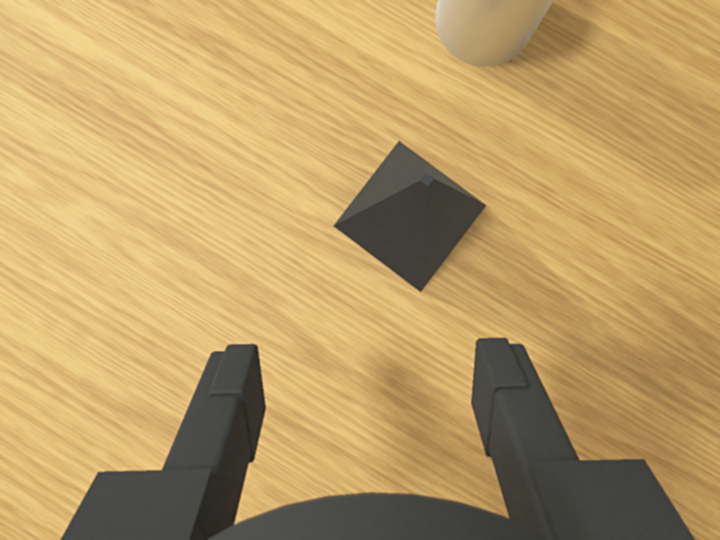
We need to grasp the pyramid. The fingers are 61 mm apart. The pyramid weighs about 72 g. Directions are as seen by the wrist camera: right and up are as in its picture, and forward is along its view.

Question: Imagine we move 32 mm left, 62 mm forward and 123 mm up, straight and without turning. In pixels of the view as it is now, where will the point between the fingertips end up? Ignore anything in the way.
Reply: (286, 41)

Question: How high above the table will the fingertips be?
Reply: 54 mm

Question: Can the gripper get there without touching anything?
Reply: No

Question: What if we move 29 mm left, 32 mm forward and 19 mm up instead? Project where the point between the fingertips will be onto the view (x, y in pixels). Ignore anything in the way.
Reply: (282, 302)

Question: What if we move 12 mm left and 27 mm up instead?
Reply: (324, 282)

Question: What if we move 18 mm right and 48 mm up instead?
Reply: (429, 209)

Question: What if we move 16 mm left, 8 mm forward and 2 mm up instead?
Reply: (315, 363)

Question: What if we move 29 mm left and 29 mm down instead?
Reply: (266, 475)

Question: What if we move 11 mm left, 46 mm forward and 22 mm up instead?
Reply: (337, 292)

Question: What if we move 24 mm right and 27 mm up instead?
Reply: (450, 281)
